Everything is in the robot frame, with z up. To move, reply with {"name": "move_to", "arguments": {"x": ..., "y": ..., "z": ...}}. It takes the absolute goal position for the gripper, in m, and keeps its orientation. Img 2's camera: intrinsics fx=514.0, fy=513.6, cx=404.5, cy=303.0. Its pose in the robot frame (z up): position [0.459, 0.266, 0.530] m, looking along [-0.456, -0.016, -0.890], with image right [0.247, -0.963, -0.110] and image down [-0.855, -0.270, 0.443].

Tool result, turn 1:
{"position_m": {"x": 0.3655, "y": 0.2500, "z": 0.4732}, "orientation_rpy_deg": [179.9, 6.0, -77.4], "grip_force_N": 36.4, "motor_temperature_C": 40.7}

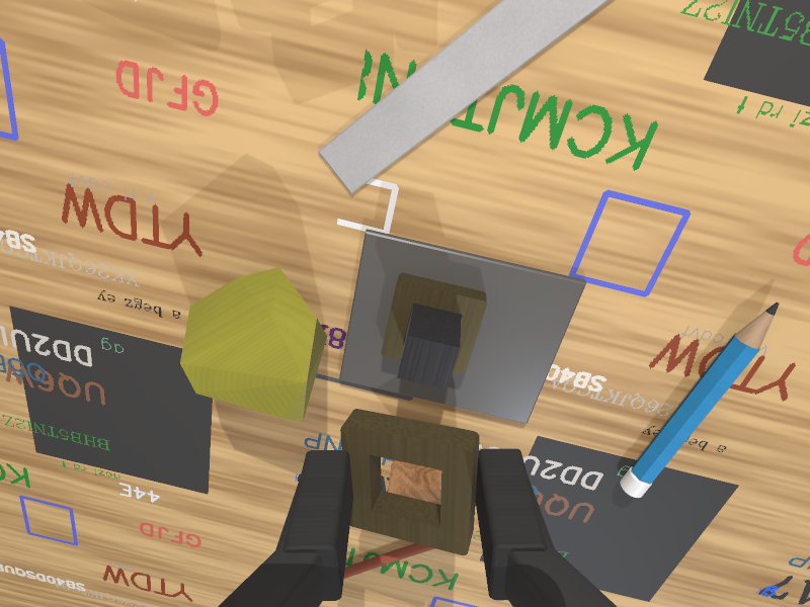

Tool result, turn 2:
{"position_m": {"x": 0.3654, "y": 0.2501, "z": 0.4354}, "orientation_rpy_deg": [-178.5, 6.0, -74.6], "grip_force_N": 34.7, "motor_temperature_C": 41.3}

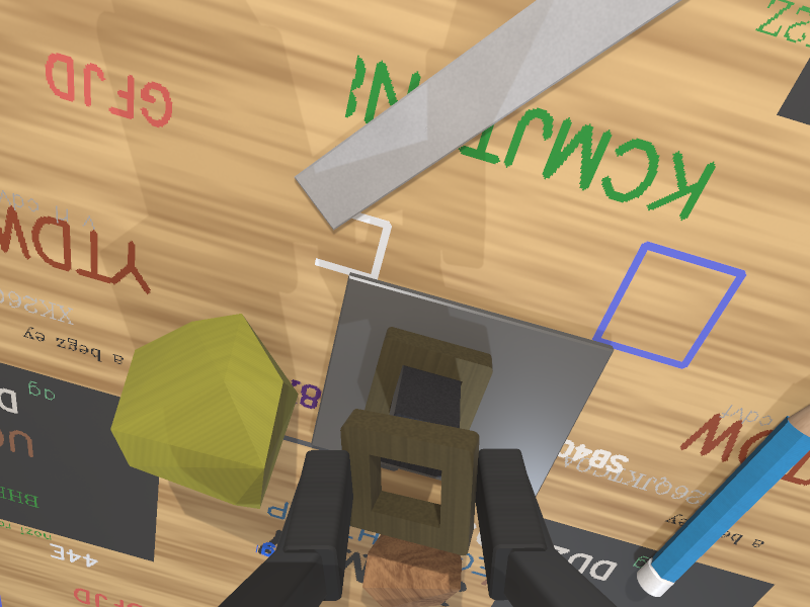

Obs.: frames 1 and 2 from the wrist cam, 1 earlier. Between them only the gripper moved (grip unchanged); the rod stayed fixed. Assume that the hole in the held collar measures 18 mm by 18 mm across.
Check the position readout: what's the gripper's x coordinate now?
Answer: 0.3654

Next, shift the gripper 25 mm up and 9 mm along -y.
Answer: {"name": "move_to", "arguments": {"x": 0.3654, "y": 0.2411, "z": 0.4604}}

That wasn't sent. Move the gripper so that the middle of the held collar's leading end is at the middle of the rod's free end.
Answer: {"name": "move_to", "arguments": {"x": 0.3691, "y": 0.2504, "z": 0.4303}}
